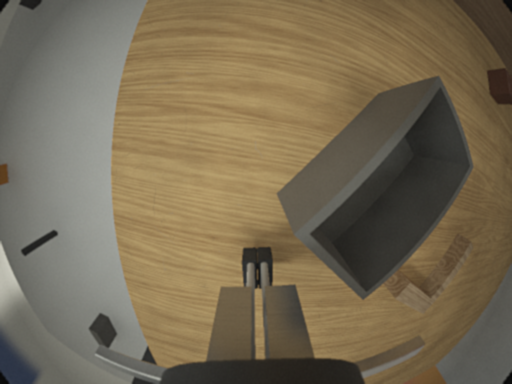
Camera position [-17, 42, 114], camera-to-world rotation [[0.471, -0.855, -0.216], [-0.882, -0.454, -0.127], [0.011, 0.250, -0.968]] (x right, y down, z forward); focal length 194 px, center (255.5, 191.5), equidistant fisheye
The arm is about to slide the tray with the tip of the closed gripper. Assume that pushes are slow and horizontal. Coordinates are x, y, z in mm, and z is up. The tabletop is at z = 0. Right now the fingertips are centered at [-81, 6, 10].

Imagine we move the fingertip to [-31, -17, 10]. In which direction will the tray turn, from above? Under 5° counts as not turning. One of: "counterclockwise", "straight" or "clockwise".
straight
